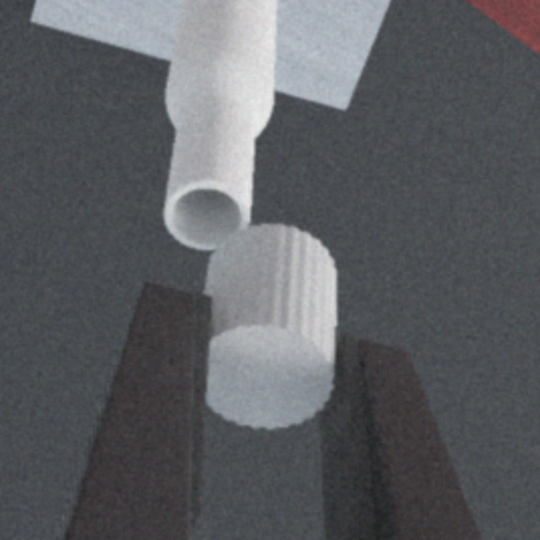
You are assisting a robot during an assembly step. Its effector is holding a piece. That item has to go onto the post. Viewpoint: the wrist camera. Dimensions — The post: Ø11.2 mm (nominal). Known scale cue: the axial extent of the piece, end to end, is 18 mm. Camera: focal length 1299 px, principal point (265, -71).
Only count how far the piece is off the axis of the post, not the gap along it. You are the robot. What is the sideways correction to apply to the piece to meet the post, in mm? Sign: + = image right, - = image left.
-9 mm
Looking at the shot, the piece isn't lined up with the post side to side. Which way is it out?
Right
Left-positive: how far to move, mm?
9 mm
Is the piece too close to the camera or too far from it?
Too far
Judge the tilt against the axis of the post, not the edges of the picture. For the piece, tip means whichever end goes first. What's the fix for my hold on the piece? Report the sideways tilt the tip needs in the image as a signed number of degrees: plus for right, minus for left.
-2°
